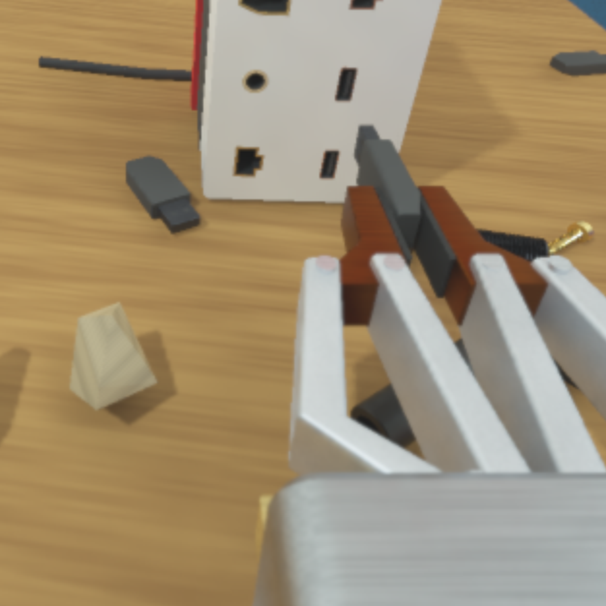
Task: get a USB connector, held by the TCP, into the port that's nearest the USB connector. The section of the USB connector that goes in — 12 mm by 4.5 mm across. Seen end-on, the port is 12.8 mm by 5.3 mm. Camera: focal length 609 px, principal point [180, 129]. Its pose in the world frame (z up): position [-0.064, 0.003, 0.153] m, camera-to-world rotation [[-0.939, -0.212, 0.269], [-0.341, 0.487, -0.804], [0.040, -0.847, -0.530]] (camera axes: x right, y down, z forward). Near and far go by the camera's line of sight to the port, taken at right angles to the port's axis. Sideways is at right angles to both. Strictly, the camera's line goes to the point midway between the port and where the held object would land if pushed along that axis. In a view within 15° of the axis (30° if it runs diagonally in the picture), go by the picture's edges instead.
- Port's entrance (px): [346, 84]
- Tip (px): [363, 140]
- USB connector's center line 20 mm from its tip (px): [380, 177]
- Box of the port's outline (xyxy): [335, 68, 356, 100]
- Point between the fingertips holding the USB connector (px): [391, 205]
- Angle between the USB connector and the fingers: 0°
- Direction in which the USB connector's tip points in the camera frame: [0.00, -0.53, 0.85]
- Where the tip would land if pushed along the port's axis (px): [343, 98]
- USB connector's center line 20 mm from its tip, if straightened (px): [380, 177]

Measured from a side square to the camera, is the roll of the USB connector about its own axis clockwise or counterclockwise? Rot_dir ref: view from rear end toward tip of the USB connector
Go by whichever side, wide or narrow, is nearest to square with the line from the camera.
Clockwise

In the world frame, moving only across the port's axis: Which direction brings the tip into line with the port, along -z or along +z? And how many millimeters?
5.4 mm +z

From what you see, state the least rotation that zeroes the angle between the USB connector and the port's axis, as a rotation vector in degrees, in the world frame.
[0, 0, 0]

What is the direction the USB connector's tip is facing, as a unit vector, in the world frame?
[0.34, -0.94, 0.00]

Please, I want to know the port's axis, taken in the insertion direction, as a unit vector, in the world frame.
[0.34, -0.94, 0.00]

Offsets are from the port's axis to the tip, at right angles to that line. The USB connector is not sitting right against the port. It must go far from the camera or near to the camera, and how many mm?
Near to the camera, by 4.6 mm.

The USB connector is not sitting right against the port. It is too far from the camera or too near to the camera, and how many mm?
Too far from the camera, by 4.6 mm.
